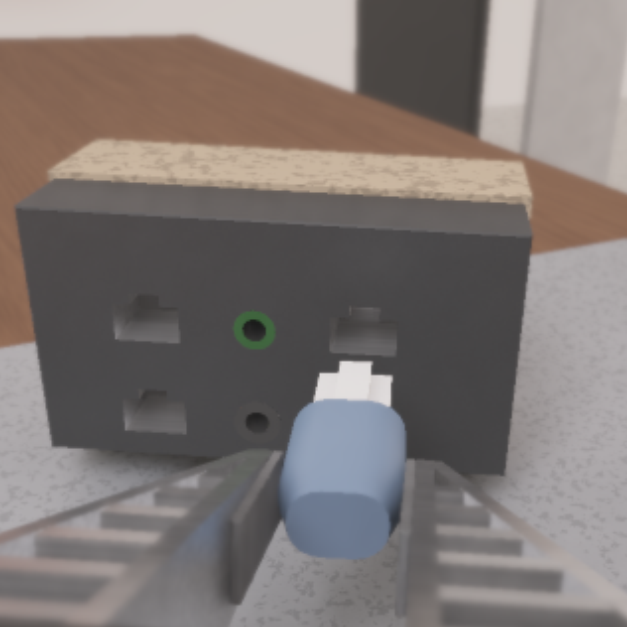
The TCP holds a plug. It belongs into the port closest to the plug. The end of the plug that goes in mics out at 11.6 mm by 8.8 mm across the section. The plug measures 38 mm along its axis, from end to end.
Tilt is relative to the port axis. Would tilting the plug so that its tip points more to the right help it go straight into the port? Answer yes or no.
yes

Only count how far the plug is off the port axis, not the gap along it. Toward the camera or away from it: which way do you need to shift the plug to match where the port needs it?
Toward
